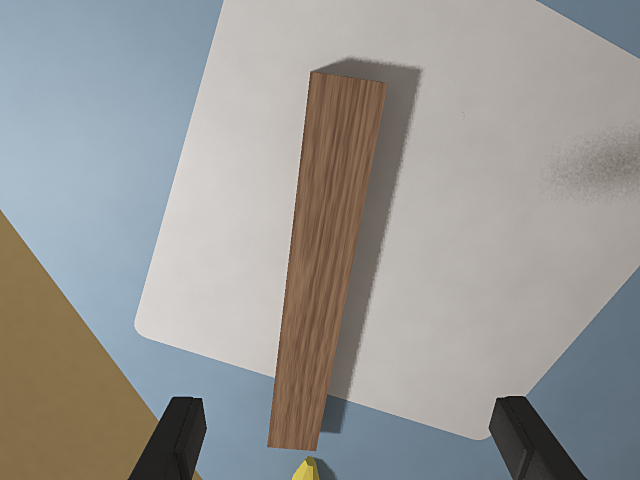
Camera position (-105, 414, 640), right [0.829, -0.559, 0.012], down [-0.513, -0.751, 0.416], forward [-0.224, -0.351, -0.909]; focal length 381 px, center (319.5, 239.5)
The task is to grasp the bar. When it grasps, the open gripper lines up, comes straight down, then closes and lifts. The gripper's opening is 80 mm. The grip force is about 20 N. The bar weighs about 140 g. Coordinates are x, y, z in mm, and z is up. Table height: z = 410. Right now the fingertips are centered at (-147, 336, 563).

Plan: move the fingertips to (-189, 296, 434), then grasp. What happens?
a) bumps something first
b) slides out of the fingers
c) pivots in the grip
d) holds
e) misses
e
